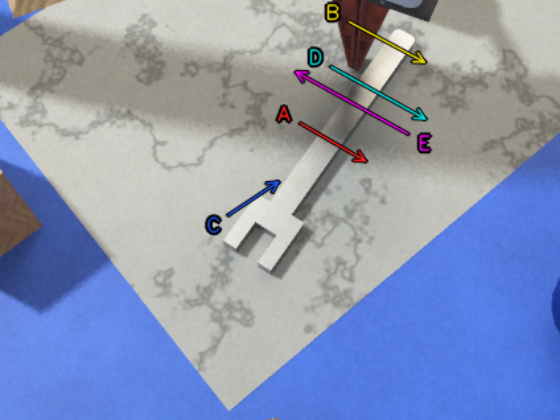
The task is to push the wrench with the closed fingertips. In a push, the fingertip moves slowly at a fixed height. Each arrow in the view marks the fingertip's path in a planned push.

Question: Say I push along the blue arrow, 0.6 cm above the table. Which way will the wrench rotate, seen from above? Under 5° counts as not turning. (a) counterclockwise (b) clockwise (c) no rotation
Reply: c
